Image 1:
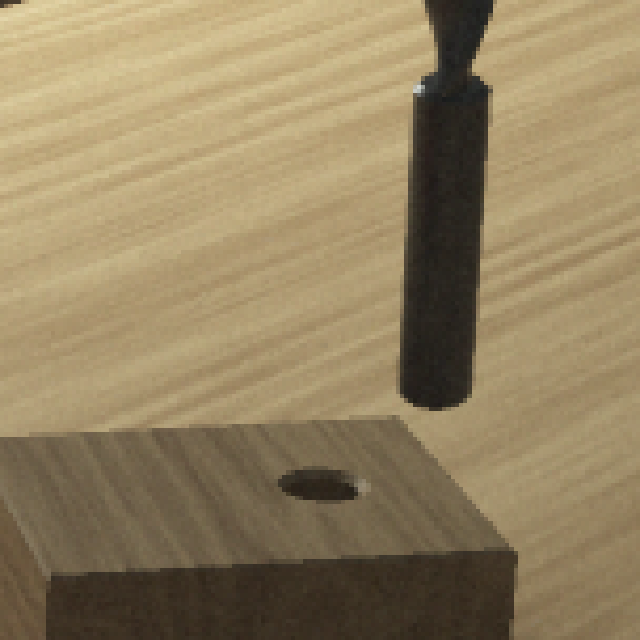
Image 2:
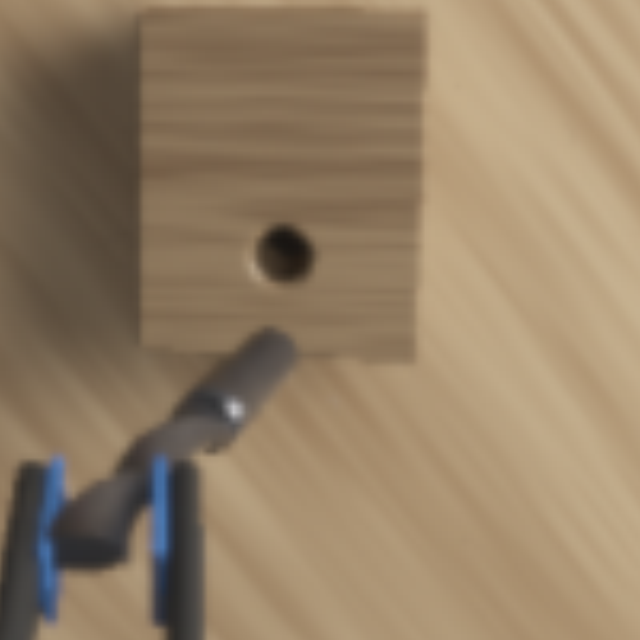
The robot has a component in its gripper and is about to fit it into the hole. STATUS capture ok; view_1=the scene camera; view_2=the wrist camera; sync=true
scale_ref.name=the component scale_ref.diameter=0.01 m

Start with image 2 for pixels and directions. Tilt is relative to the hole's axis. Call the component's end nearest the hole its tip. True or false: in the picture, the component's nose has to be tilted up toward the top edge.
True
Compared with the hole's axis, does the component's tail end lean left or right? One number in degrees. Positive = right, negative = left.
-7
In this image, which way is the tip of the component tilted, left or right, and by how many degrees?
Right, 7 degrees
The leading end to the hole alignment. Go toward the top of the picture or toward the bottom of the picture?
Up
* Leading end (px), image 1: (434, 396)
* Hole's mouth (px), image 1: (322, 485)
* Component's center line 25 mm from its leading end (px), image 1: (444, 227)
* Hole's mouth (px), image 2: (281, 256)
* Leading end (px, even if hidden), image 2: (270, 354)
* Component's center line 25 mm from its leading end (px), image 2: (238, 388)
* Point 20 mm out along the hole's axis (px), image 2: (271, 281)
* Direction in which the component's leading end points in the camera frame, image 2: [0.26, -0.19, 0.95]
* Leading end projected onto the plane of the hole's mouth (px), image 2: (276, 336)
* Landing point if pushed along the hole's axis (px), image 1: (428, 480)
